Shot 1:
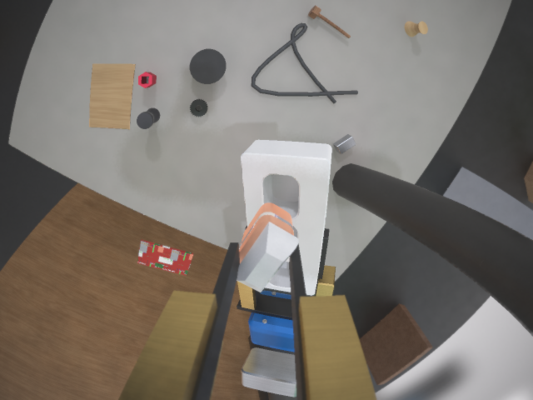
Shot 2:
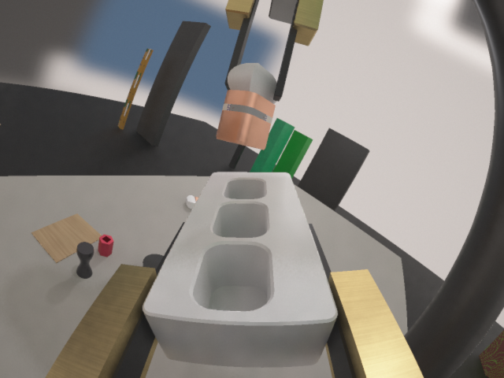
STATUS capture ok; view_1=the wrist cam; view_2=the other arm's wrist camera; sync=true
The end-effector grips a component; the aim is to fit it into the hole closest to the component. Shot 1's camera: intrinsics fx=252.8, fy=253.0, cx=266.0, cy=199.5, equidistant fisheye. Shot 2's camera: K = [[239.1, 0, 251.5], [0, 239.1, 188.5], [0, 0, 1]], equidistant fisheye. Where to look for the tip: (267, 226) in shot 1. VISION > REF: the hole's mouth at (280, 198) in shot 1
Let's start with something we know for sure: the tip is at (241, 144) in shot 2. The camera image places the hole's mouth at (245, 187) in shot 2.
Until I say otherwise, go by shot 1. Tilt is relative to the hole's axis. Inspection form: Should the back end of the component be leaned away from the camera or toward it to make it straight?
The back end should be leaned 16.8° away from the camera.

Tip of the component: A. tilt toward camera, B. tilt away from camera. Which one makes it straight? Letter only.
A

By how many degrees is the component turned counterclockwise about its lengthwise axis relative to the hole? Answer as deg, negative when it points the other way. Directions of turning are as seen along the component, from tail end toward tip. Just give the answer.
-31.9

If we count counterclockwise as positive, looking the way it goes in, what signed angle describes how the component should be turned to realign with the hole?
31.9°

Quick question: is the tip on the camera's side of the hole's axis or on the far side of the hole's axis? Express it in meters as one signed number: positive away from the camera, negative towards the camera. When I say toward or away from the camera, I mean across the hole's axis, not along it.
0.0042

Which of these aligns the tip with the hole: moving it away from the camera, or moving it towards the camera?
towards

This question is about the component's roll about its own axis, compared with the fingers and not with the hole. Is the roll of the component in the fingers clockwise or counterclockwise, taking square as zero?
clockwise

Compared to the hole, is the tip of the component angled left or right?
Left.

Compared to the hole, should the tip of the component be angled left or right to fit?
Right.
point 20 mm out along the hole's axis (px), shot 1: (273, 214)
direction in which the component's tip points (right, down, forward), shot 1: [0.04, -0.32, 0.95]
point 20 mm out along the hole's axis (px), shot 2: (244, 156)
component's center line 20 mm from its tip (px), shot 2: (249, 111)
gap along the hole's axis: 0.0278 m
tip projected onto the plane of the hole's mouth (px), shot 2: (241, 189)
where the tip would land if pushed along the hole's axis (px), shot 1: (277, 202)

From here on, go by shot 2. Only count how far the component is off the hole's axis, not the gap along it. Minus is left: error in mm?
-2.1 mm

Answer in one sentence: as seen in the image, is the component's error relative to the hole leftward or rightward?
Its error is leftward.
